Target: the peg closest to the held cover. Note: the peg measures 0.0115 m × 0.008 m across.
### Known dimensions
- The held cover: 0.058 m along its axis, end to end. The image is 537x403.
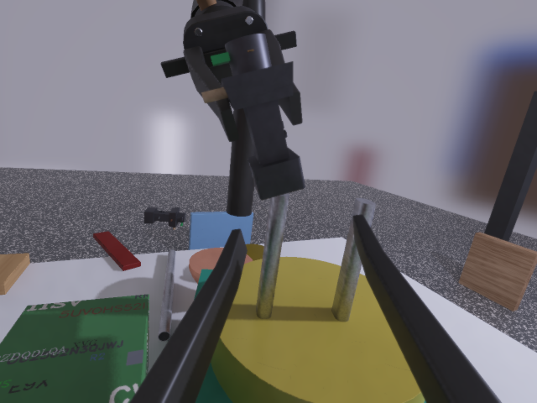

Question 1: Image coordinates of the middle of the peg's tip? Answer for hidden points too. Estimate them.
[280, 192]
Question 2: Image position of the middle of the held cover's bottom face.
[278, 185]
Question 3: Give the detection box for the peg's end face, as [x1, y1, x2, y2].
[271, 189, 289, 195]
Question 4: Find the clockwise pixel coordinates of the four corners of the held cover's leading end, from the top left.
[254, 183], [292, 173], [306, 188], [260, 201]
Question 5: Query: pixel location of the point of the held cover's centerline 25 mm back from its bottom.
[265, 129]
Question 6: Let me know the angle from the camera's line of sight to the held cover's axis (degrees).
70
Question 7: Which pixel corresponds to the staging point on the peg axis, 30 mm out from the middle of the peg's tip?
[289, 127]
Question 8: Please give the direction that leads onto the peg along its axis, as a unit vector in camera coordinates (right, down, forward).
[-0.13, 0.96, 0.25]
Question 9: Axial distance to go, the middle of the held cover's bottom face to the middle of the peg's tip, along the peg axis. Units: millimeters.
4 mm
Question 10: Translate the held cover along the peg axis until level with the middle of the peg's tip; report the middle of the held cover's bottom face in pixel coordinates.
[276, 195]
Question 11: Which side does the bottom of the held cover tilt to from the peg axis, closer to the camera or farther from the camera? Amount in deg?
10° farther
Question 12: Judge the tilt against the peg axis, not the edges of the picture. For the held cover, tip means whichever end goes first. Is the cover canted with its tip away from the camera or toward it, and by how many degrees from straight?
Tip away from the camera, 10°
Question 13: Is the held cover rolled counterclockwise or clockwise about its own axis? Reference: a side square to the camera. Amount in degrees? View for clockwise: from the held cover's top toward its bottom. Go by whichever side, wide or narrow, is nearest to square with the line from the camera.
7° counterclockwise
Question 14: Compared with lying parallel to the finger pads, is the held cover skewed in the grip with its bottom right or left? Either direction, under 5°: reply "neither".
neither
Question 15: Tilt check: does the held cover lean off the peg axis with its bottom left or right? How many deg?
19° right
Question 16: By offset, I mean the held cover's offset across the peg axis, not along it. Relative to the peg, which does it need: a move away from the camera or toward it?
away
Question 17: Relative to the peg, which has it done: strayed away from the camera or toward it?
toward
